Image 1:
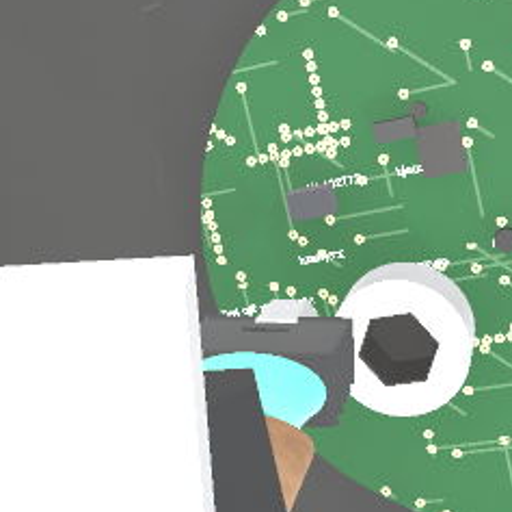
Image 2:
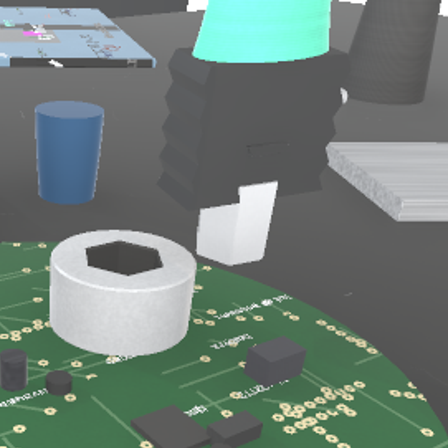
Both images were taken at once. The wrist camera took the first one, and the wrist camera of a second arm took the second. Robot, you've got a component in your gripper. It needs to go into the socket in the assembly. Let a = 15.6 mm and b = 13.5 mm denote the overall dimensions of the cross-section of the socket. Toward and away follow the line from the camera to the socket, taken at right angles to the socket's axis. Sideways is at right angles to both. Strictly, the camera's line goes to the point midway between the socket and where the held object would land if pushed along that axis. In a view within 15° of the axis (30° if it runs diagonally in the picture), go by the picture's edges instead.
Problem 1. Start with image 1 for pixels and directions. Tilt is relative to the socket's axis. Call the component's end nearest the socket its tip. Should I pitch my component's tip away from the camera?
No.

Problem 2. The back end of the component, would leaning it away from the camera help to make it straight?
Yes

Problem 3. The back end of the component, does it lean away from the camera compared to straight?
No

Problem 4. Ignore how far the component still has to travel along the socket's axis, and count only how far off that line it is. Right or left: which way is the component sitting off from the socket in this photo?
left

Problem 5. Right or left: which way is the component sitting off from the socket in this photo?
left

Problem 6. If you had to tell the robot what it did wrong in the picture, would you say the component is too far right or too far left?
I'd say it's too far left.

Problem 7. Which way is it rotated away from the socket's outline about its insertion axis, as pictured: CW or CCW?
CW

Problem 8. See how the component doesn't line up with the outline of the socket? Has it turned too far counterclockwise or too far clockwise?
clockwise

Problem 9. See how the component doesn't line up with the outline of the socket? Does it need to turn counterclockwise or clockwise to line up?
counterclockwise
